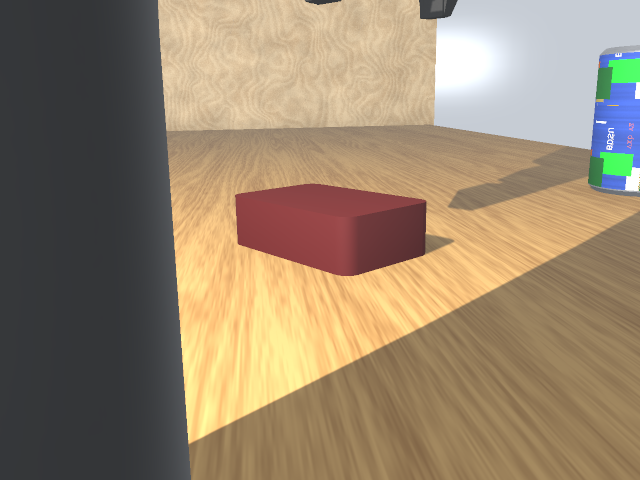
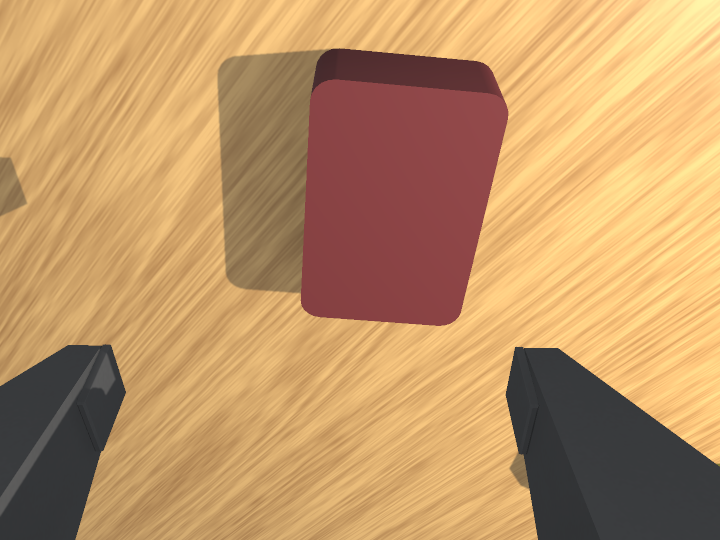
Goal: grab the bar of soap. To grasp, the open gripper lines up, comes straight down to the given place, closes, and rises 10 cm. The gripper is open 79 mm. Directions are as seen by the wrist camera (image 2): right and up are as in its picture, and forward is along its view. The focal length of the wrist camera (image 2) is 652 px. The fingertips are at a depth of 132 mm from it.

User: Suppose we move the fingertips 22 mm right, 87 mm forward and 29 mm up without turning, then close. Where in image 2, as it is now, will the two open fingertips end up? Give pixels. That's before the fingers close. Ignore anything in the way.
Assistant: (281, 243) and (516, 244)

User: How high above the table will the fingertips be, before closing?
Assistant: 31 mm

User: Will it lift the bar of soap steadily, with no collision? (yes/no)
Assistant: no

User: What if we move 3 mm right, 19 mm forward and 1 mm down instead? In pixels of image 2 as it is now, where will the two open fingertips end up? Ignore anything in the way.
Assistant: (162, 358) and (502, 361)

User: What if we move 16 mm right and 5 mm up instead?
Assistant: (200, 344) and (591, 347)

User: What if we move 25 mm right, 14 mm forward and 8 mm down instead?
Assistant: (254, 393) and (608, 395)
